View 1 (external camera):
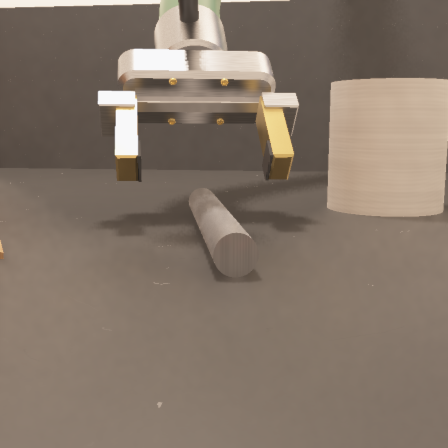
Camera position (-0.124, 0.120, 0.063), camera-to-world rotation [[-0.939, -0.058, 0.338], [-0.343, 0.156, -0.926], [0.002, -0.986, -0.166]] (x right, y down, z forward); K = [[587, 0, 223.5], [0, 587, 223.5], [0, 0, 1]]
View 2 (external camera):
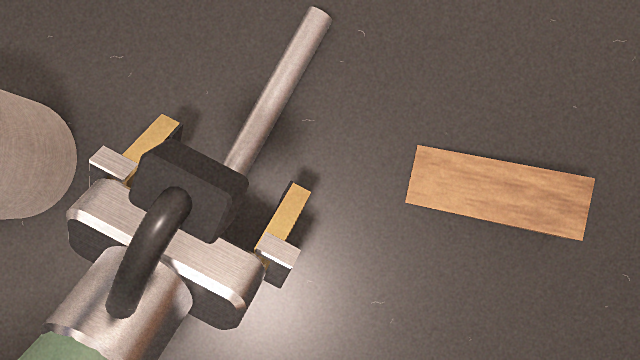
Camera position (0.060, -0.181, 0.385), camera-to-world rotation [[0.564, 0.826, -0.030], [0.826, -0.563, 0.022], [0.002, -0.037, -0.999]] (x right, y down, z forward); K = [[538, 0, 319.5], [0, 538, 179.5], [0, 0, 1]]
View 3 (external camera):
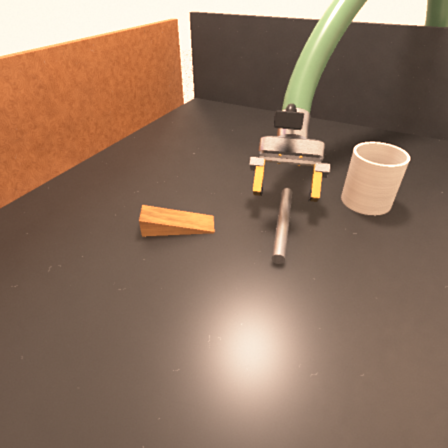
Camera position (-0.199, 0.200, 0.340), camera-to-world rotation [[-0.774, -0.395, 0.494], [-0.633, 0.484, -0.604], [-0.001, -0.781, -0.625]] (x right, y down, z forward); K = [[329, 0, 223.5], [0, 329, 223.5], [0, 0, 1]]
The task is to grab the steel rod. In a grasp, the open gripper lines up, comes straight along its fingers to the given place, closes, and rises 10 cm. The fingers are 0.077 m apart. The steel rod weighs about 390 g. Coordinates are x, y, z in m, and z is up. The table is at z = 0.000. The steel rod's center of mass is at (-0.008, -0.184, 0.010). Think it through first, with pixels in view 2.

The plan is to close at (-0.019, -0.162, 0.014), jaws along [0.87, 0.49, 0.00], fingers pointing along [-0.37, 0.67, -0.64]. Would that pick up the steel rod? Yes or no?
Open fingertips: (227, 66) and (326, 115)
Their height above the table: 0.014 m
Way in: clear.
The fingers overlap it by 0.021 m from their tips.
Width at the pads: 0.018 m
Once gripped, the pads press on it head-on.
Weight: about 390 g
Center of mass: (260, 122)
The pads can hold that.
Answer: Yes
